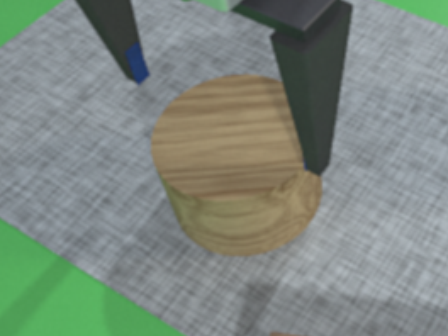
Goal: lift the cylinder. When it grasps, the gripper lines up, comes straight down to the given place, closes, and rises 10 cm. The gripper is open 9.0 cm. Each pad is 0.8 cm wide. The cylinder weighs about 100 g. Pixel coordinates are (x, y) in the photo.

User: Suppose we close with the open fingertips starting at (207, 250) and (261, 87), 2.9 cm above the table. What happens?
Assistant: It's held firmly, and lifts cleanly.
